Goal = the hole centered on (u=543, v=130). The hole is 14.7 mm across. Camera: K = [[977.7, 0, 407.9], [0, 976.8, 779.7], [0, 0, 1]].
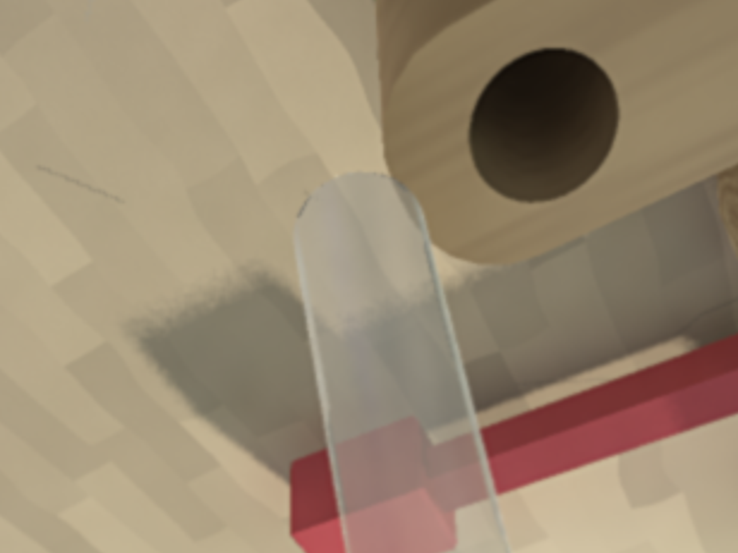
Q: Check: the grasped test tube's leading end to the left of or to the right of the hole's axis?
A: left
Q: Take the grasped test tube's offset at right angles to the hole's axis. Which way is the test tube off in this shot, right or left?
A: It's off to the left.
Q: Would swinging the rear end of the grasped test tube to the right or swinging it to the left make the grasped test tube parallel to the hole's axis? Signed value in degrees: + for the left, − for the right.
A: +7
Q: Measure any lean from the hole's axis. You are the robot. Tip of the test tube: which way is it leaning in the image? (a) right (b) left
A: b
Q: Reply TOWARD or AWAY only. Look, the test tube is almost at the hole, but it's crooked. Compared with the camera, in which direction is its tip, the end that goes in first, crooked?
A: TOWARD
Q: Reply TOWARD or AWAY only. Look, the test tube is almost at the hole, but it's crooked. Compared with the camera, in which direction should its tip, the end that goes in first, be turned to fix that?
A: AWAY
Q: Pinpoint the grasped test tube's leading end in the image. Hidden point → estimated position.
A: (358, 230)
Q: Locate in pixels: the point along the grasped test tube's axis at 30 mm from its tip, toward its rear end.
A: (409, 470)
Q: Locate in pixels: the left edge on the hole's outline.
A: (468, 143)
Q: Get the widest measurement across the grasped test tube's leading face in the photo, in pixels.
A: 119 px
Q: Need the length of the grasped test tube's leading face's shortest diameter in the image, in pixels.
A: 109 px
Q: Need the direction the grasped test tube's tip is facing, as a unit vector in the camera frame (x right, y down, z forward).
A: [-0.16, -0.89, 0.42]
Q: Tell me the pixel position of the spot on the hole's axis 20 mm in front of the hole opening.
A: (567, 266)
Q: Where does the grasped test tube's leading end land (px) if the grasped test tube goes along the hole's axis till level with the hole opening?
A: (355, 159)
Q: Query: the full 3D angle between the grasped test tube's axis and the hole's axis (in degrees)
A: 7°
